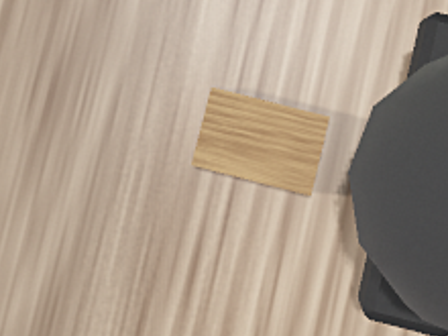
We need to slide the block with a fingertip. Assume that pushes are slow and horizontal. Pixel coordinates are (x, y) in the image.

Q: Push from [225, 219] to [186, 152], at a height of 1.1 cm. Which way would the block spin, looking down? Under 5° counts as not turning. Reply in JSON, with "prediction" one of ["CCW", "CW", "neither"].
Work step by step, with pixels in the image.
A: In the image, it goes mostly up.
The center of mass is at [261, 140].
The push's line passes left of the center of mass.
Pushing up, left of the center of mass, turns it clockwise.
Answer: {"prediction": "CW"}
